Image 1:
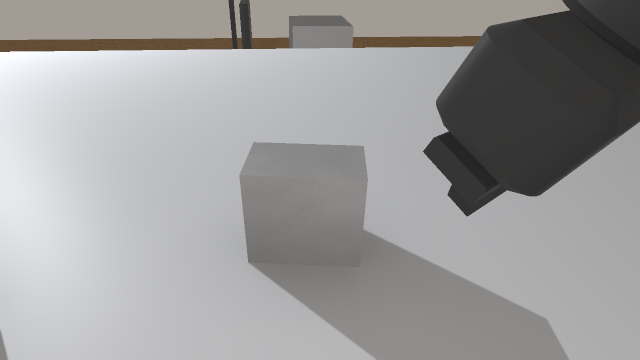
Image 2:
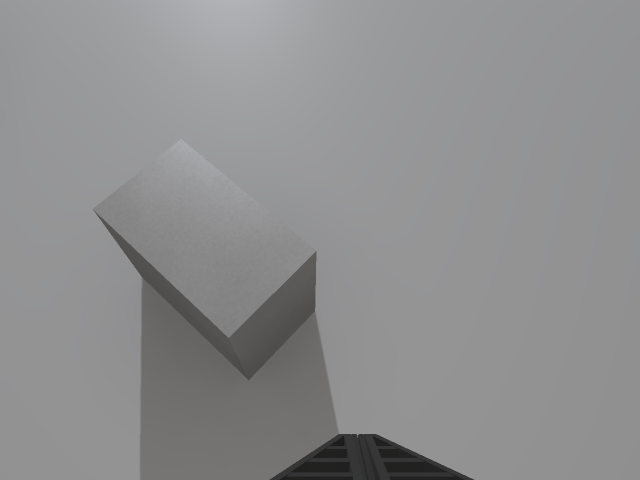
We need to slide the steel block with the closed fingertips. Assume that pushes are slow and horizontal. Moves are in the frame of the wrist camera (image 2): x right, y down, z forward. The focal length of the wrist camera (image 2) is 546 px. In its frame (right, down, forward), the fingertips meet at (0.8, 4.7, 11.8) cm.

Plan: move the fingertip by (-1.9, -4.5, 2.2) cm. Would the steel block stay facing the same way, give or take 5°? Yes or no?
No

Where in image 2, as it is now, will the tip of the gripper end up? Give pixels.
(276, 249)

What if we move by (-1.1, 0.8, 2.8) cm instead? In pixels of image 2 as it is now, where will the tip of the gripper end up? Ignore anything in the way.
(308, 446)
